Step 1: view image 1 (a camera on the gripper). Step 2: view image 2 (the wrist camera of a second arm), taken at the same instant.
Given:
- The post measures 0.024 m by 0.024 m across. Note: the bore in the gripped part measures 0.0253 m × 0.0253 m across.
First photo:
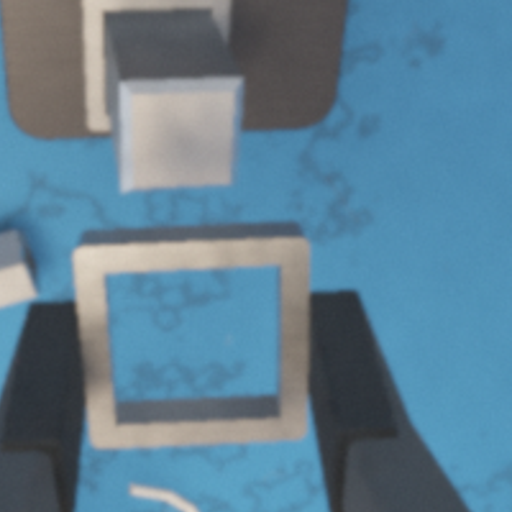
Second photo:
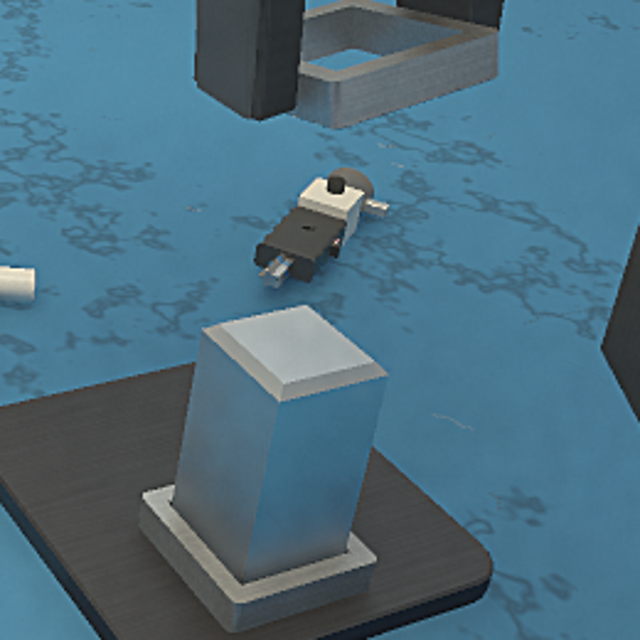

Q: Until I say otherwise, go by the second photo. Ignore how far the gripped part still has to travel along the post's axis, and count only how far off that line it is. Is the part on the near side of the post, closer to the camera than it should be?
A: Yes
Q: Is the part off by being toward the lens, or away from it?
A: Toward the lens, 8 mm.
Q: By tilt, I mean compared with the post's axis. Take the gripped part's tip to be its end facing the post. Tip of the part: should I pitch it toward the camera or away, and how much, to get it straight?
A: Away, 3°
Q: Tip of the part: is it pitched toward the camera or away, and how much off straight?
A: Toward, 3°
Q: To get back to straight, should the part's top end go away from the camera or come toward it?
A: Toward
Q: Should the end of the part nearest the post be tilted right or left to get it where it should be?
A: left
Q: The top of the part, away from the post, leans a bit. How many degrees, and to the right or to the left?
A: 13° to the left
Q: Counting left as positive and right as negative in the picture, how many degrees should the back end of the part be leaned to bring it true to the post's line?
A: -13°
